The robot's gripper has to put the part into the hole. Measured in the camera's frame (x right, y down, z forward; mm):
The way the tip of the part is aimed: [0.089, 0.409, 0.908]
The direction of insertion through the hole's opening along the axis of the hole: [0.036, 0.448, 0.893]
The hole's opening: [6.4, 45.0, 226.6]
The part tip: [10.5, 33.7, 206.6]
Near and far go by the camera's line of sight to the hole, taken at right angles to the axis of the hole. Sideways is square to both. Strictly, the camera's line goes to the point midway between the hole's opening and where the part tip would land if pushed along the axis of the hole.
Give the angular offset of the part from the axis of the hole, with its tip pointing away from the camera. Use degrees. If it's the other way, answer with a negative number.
2

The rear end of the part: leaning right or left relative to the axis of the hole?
Left

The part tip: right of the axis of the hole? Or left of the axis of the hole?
Right

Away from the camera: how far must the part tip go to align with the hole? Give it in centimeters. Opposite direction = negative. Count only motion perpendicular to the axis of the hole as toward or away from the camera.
-0.12
